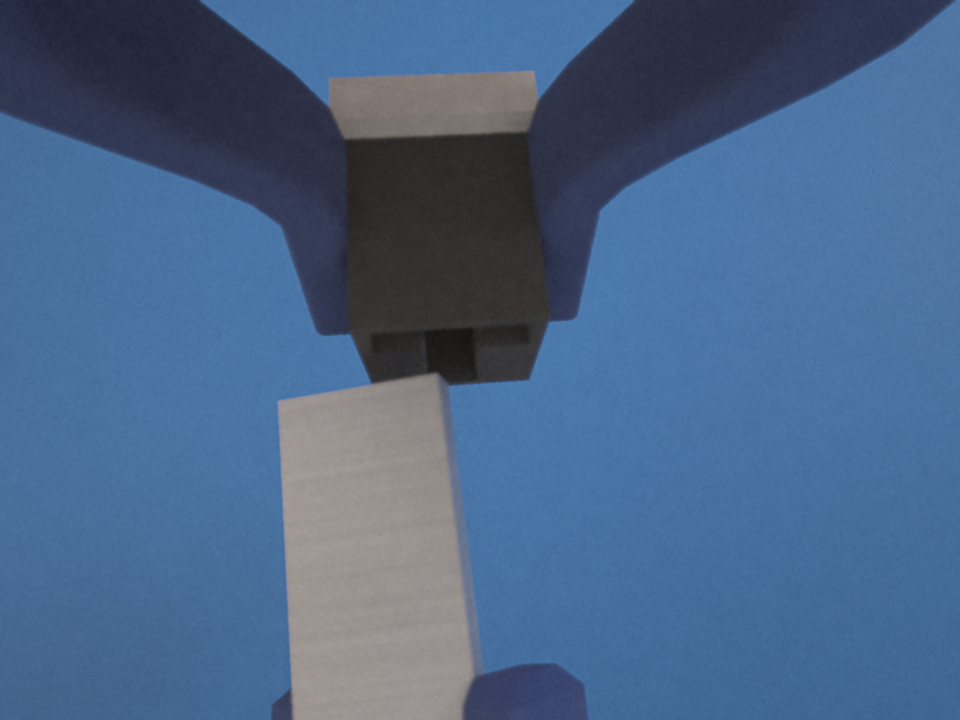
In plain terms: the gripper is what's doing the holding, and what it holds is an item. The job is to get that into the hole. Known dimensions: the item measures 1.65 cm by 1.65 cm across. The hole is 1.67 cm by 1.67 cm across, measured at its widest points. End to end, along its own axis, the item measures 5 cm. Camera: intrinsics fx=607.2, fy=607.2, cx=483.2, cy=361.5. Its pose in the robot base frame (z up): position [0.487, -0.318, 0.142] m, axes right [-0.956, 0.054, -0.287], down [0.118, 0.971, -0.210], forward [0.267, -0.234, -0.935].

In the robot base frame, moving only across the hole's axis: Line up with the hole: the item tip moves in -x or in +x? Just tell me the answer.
-x
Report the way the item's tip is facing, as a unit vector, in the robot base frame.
[0.09, -1.00, -0.01]
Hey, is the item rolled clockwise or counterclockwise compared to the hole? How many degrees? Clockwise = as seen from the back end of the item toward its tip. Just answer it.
12° counterclockwise
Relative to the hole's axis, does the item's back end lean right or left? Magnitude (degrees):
3° right
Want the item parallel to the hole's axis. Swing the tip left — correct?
no
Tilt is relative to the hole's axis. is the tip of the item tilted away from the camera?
no
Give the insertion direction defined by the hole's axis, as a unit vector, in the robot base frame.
[0.06, -0.99, -0.10]
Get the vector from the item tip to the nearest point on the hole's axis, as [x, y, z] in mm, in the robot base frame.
[-8.7, -0.6, 0.4]
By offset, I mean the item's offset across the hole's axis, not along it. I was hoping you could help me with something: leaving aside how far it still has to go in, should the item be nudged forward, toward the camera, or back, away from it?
forward
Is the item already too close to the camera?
No
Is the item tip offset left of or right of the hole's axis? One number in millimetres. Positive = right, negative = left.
-7.9
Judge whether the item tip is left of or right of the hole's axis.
left
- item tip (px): (382, 402)
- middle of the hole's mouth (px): (451, 358)
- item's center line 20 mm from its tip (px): (400, 590)
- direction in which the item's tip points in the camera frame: [-0.14, -0.96, 0.26]
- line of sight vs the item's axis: 77°
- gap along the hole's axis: 3.5 mm
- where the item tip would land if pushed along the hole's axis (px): (381, 373)
